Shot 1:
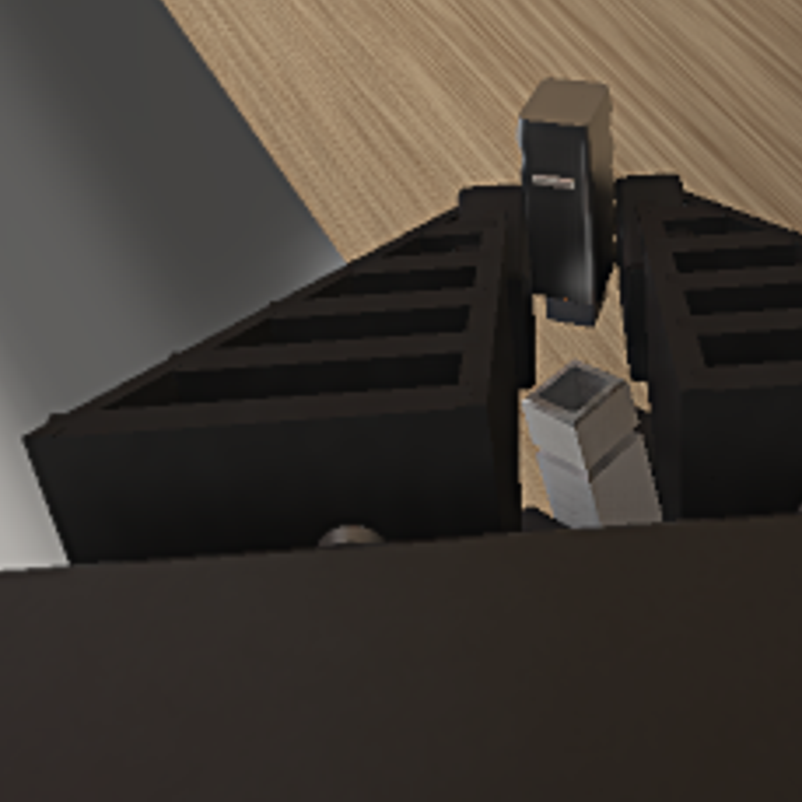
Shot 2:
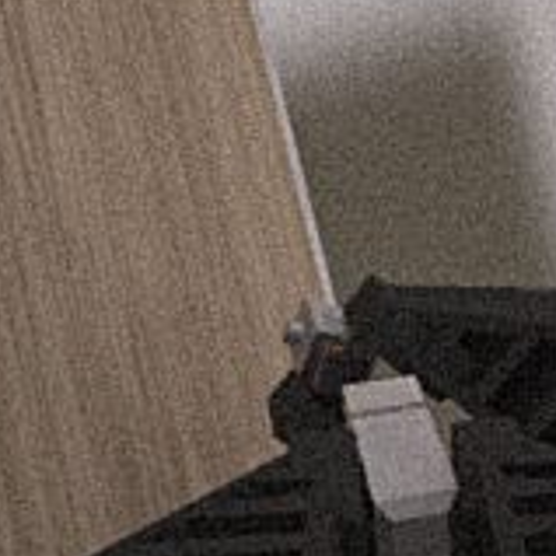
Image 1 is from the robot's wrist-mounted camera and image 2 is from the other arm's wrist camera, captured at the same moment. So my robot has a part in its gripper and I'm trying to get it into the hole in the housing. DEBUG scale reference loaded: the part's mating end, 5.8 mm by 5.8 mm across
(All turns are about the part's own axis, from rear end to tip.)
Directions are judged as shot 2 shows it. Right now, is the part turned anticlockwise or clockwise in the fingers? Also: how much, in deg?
Anticlockwise, 19 degrees
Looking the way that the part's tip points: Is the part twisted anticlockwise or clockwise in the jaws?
Clockwise
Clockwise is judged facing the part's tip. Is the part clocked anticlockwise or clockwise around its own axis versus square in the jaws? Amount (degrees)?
Anticlockwise, 19 degrees
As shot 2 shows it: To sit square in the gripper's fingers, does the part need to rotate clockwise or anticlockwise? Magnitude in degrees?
Clockwise, 19 degrees
